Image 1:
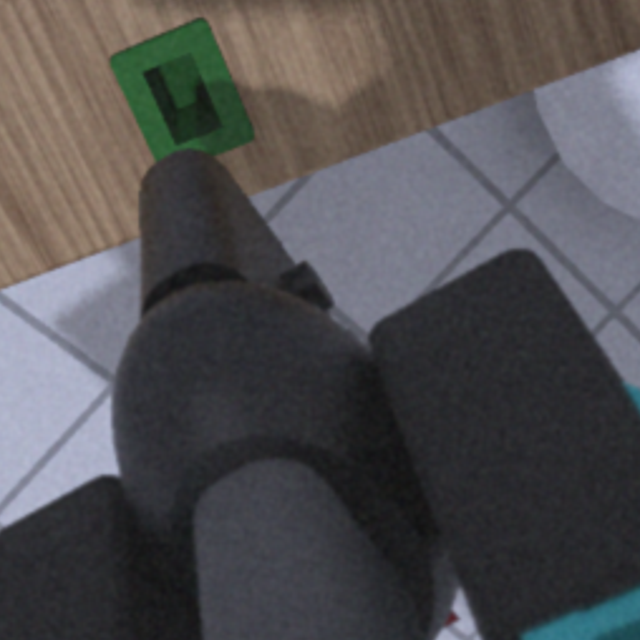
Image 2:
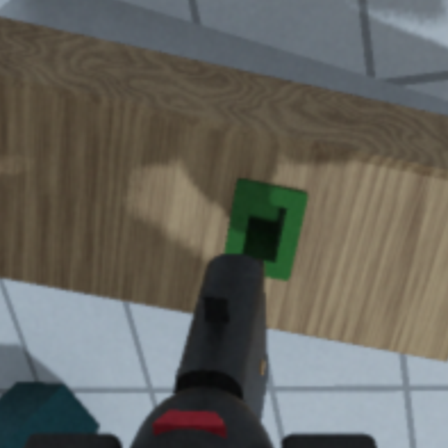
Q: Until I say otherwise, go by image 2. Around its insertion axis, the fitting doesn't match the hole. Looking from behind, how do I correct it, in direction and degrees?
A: Clockwise by 12°

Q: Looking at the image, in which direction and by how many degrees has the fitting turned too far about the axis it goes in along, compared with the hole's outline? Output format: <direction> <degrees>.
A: counterclockwise 12

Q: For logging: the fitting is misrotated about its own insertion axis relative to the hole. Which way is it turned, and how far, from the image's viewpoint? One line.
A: counterclockwise 12 degrees

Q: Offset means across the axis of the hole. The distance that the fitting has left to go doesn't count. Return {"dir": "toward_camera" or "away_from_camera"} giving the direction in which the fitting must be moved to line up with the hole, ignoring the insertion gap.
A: {"dir": "away_from_camera"}

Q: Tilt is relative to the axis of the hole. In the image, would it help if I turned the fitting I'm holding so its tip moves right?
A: No

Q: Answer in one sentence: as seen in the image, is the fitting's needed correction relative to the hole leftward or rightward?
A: Its needed correction is rightward.

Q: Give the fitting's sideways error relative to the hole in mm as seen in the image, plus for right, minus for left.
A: -1.9 mm

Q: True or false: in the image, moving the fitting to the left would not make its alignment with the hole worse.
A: False

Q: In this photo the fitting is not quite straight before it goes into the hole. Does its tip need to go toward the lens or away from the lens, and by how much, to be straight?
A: Away from the lens, 5°

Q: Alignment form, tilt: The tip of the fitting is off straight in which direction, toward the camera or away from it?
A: The tip is off straight by 5° toward the camera.
